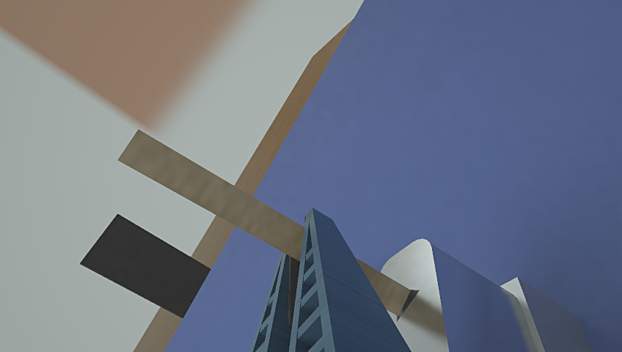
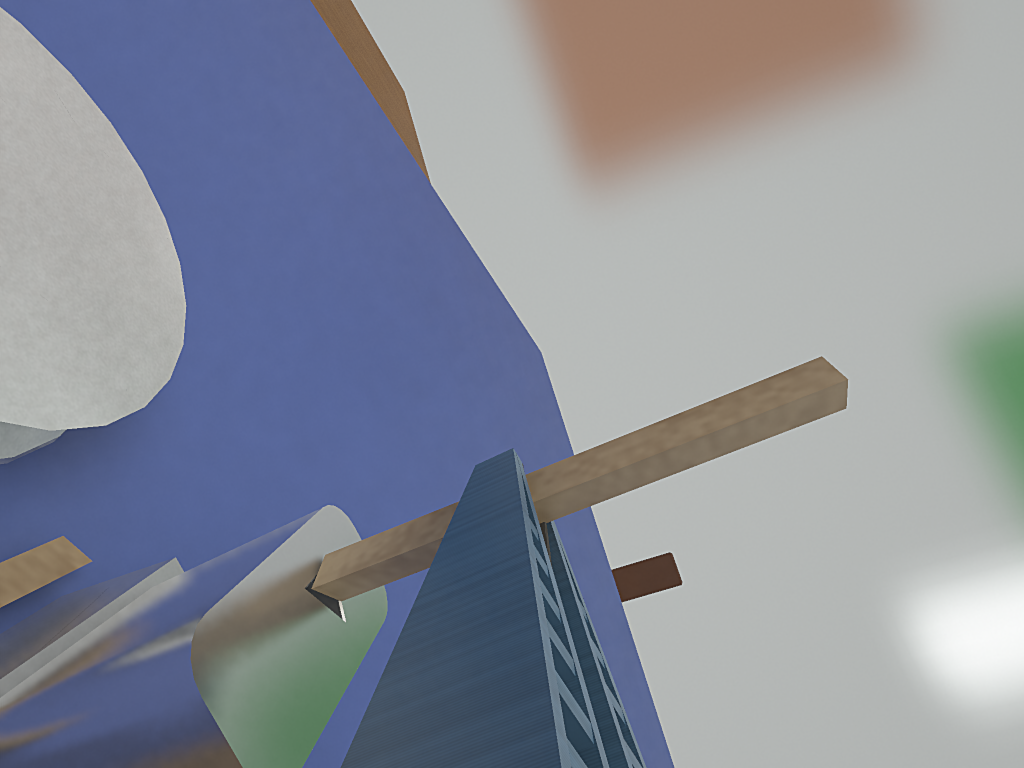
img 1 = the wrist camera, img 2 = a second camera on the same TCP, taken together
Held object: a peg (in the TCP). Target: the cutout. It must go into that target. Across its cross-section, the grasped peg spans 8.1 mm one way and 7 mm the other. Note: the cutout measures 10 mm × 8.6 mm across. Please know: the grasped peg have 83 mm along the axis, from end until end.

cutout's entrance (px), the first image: [403, 299]
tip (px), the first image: [399, 300]
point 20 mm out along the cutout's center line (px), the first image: [348, 268]
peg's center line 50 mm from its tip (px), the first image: [254, 217]
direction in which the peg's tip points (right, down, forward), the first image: [0.80, 0.52, 0.29]
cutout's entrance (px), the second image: [327, 589]
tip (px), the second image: [326, 581]
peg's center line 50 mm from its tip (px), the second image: [613, 469]
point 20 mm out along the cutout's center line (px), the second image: [435, 541]
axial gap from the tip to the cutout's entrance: 0.3 mm
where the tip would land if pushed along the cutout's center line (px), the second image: [324, 582]
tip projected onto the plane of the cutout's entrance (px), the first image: [400, 300]
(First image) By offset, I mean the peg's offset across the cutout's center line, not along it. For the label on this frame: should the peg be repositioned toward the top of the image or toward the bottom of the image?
Top
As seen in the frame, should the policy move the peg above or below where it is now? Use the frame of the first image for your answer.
Above
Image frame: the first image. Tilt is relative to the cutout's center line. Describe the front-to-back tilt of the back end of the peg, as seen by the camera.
Leaning toward the camera
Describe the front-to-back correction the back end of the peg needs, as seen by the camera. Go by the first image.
Leaning away from the camera
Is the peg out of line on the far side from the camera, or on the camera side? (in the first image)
On the far side from the camera, 1.0 mm.
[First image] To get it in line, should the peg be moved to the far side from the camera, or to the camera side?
To the camera side, 1.0 mm.
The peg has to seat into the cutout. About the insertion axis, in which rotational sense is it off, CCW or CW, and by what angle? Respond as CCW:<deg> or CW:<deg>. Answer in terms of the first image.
CCW:16
